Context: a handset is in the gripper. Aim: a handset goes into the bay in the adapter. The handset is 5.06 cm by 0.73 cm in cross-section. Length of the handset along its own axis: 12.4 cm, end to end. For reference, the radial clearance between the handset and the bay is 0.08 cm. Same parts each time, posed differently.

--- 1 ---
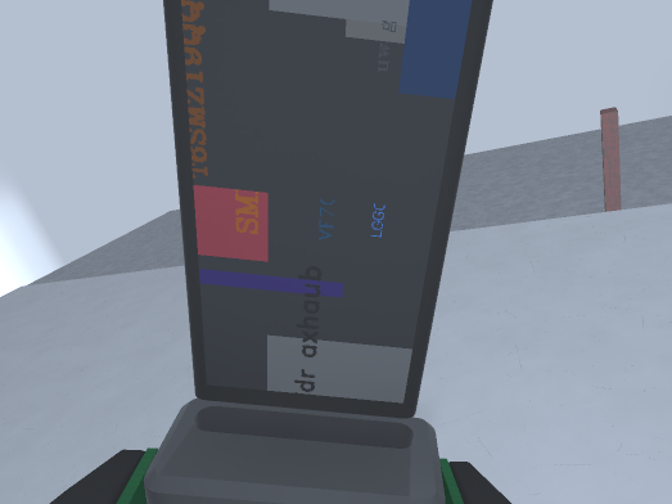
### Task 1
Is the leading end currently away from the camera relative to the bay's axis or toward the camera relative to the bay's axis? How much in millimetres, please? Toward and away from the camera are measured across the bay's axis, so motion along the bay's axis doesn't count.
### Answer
0 mm

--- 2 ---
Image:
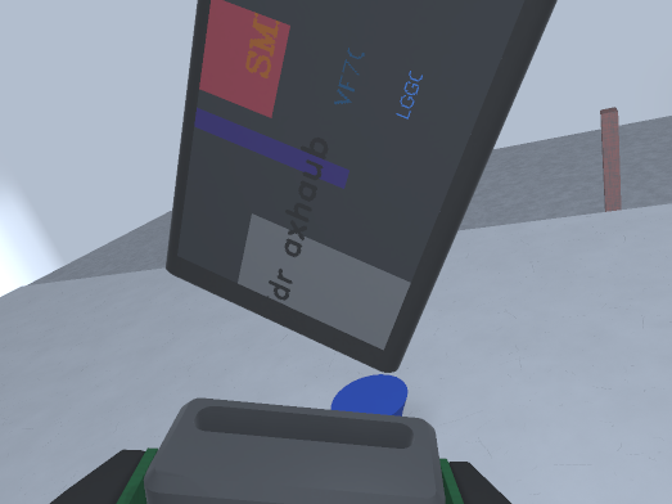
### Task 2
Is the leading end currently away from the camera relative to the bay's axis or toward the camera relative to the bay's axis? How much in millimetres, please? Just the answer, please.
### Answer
Toward, 5 mm

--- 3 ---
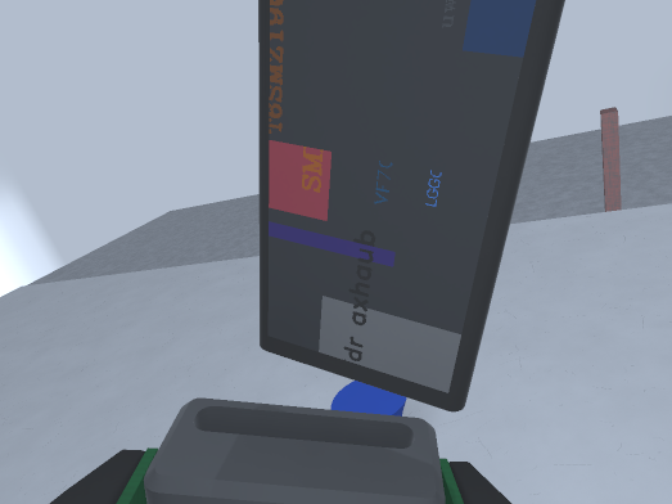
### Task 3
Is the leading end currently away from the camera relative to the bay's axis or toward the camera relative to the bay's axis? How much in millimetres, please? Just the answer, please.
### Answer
Away, 3 mm

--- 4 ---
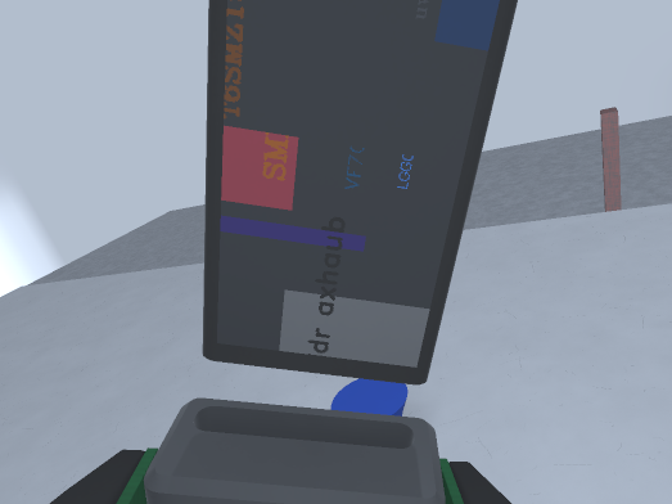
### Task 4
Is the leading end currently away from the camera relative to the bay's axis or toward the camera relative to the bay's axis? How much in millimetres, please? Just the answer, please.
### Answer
Away, 2 mm

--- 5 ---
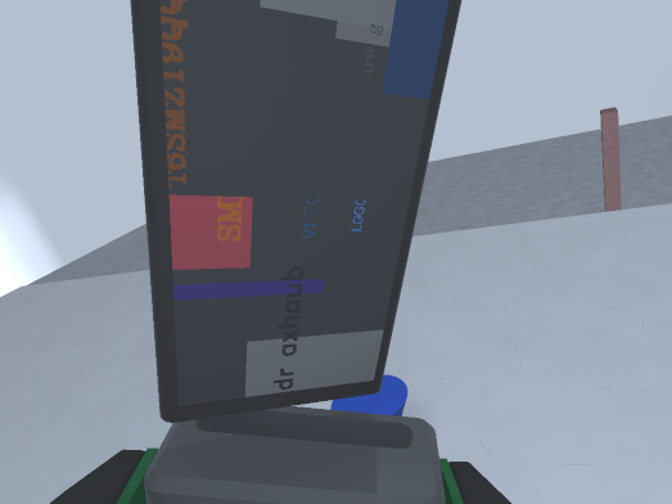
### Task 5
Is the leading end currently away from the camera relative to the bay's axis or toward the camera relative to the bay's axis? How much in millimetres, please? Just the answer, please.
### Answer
Away, 1 mm

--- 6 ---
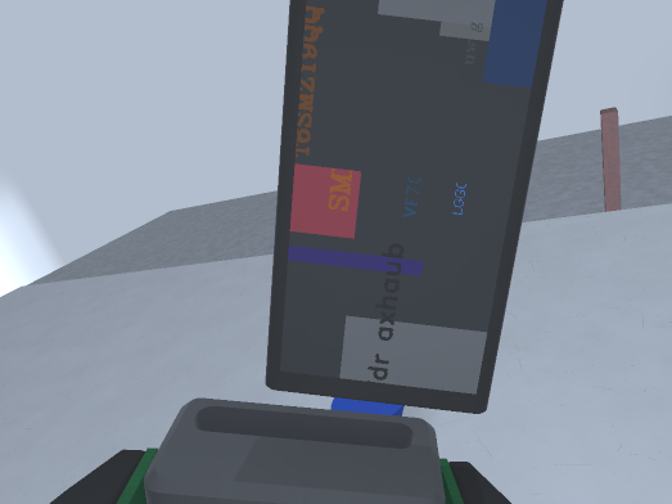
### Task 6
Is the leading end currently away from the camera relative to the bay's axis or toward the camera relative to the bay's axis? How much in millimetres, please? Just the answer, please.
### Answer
0 mm

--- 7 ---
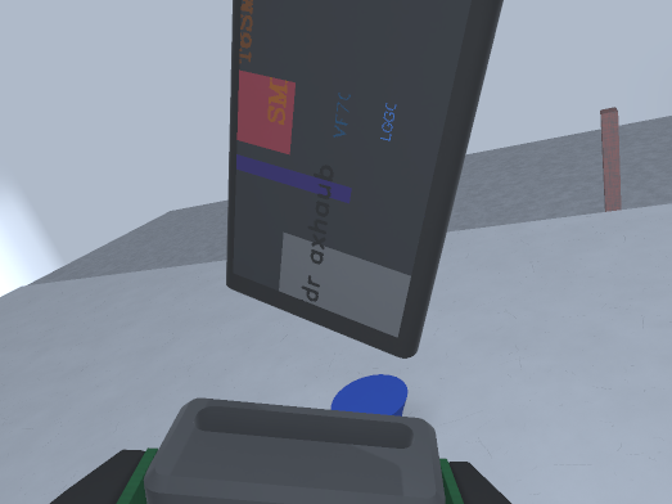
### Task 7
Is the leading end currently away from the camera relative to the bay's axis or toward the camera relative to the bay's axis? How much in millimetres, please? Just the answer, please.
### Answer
Away, 10 mm
